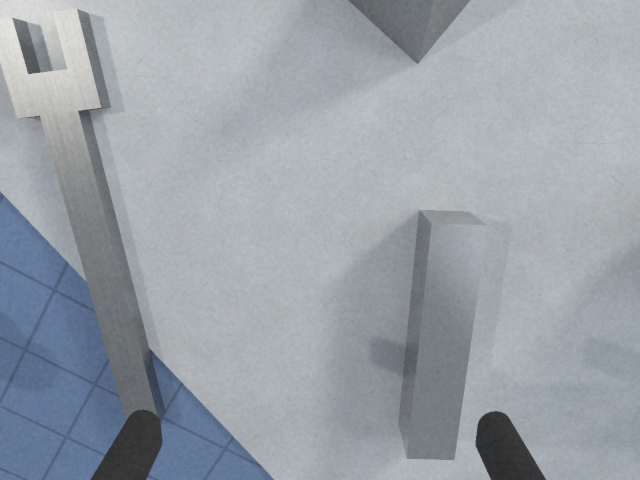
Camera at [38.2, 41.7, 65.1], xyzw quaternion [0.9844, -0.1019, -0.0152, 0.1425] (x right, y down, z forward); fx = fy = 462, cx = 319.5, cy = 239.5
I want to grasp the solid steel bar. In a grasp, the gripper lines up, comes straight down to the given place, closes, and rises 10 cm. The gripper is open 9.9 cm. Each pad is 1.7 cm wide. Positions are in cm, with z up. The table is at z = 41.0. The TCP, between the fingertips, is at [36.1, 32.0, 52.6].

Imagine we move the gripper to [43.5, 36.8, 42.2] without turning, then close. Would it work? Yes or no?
No

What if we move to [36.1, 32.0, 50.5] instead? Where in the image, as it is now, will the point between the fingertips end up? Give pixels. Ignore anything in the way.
[319, 388]

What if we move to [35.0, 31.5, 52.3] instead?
[289, 437]

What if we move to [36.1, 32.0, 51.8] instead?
[319, 412]

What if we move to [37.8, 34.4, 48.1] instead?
[348, 293]

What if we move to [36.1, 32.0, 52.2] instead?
[319, 419]

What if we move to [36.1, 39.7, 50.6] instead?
[269, 182]

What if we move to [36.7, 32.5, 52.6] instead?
[335, 411]
